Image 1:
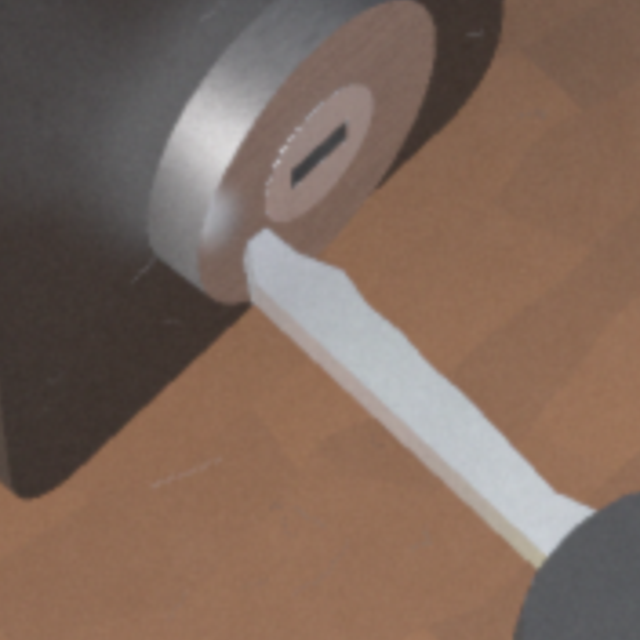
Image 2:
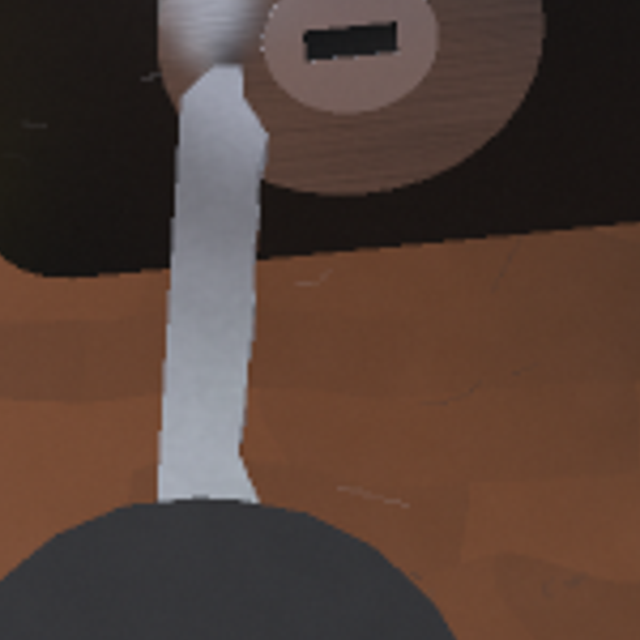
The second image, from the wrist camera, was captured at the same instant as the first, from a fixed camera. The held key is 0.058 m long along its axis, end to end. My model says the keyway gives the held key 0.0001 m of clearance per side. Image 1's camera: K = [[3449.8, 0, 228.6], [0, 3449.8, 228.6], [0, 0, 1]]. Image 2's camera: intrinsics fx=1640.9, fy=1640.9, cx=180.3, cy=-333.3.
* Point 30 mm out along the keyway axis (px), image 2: (410, 384)
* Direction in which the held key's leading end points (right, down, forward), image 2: [0.04, -0.50, 0.86]
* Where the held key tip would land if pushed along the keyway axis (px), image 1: (241, 233)
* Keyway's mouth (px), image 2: (350, 41)
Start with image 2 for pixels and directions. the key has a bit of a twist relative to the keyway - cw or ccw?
cw
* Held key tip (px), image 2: (227, 78)
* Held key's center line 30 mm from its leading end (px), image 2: (216, 481)
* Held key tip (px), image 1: (255, 243)
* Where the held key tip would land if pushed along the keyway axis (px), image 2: (227, 65)
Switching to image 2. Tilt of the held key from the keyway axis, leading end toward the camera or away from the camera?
Toward
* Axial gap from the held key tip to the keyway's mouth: 1 mm
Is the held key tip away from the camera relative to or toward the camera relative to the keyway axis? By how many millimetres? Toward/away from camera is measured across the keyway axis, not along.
Away, 1 mm
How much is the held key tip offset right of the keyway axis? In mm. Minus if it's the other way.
-9
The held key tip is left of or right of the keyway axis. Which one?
Left
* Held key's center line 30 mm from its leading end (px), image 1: (549, 517)
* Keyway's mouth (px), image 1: (319, 153)
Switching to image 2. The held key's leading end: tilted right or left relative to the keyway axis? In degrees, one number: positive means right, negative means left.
4
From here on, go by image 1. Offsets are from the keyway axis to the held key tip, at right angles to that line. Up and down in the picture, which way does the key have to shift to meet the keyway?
Up
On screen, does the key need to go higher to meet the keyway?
Yes
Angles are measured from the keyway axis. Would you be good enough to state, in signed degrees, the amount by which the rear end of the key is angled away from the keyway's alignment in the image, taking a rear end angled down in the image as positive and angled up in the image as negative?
+6°
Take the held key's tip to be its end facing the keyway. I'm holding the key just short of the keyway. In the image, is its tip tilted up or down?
Up
